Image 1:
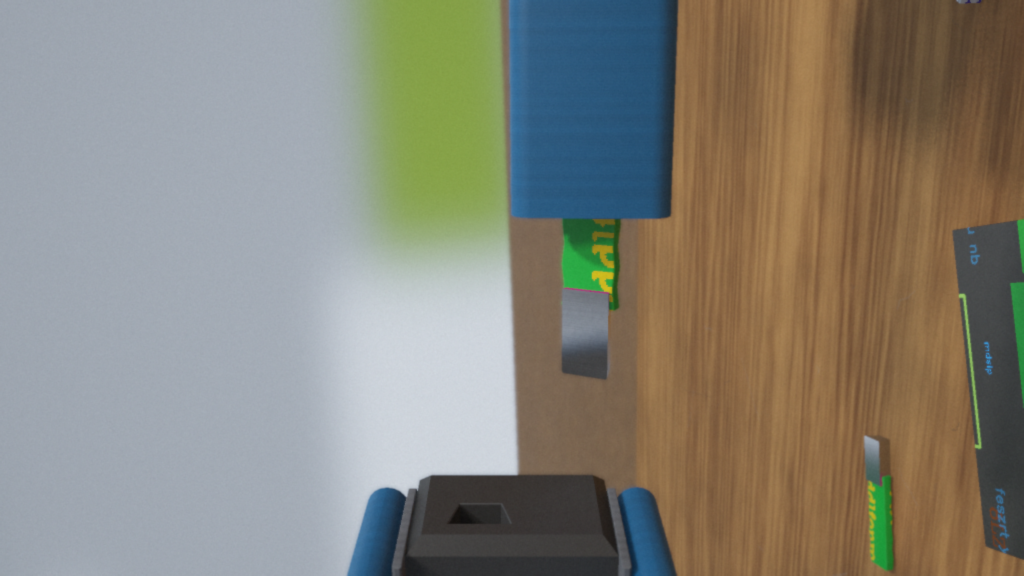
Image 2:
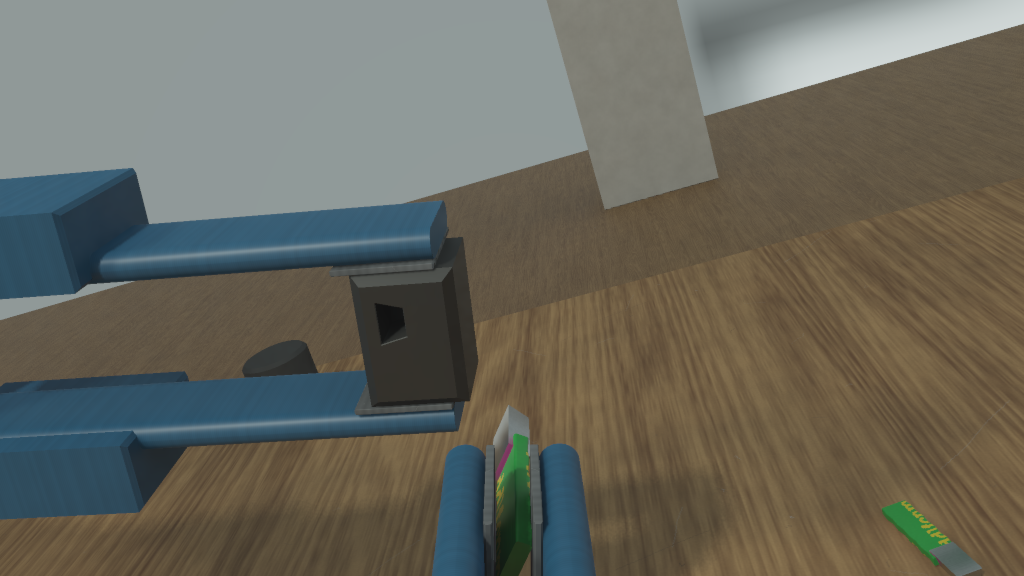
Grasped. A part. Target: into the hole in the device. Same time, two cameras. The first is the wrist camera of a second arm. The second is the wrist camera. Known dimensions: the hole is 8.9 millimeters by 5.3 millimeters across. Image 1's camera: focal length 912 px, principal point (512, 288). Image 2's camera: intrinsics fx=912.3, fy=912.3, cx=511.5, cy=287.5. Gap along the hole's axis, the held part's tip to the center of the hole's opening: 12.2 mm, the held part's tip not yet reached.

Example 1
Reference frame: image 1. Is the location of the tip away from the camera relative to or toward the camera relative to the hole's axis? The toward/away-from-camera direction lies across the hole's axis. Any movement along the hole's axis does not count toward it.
away
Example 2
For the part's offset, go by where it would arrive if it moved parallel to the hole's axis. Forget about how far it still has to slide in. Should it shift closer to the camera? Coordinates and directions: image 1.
Yes
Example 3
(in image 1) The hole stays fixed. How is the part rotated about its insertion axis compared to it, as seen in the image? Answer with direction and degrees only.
clockwise 27 degrees
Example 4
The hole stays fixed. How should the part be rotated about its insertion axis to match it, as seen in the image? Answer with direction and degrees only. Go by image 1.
counterclockwise 27 degrees
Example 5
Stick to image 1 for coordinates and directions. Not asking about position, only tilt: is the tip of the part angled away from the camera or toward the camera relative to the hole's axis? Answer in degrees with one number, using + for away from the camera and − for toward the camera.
-4
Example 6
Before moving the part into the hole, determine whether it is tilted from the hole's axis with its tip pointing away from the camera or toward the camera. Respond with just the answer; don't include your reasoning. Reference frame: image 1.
toward
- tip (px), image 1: (589, 372)
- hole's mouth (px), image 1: (480, 513)
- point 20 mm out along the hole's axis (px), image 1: (478, 387)
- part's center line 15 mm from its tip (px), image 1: (590, 284)
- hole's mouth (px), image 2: (391, 323)
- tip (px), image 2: (512, 425)
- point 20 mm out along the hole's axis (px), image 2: (370, 368)
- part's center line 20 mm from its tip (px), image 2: (512, 483)
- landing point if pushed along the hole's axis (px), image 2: (515, 394)
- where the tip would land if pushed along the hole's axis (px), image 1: (587, 438)
